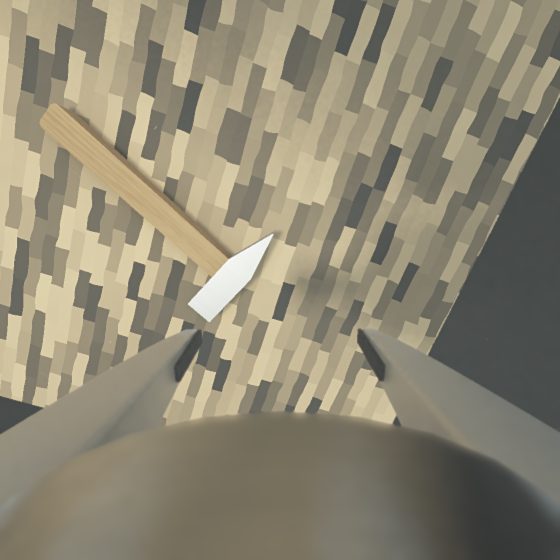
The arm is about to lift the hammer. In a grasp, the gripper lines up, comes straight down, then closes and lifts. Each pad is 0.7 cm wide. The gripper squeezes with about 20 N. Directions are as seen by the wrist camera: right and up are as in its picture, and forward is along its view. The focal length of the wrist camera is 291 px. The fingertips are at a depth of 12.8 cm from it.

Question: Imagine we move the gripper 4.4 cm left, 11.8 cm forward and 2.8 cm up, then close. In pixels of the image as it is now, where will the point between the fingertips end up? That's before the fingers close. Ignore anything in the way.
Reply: (227, 275)

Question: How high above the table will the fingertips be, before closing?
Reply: 2.7 cm

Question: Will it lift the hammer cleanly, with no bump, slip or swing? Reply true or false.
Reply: false

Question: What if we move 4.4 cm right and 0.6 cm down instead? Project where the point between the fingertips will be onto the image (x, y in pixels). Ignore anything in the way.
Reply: (379, 348)

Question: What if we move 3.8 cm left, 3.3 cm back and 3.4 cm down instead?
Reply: (162, 459)
